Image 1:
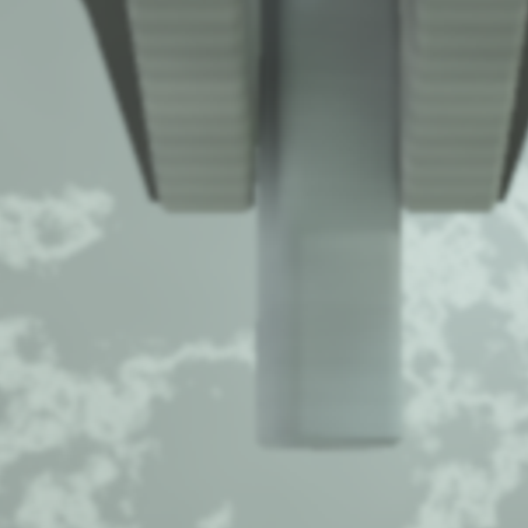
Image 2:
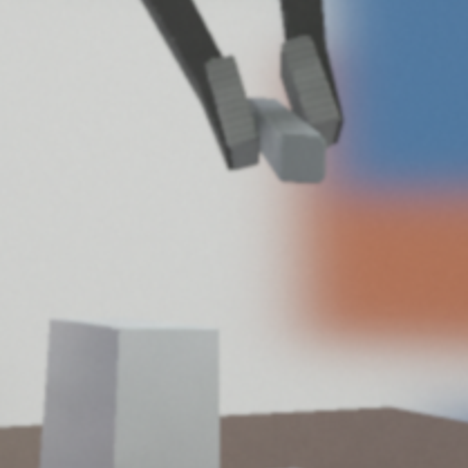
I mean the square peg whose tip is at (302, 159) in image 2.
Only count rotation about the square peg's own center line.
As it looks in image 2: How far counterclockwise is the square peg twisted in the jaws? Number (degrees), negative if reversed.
-16
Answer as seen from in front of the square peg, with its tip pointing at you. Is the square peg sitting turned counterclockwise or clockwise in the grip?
clockwise
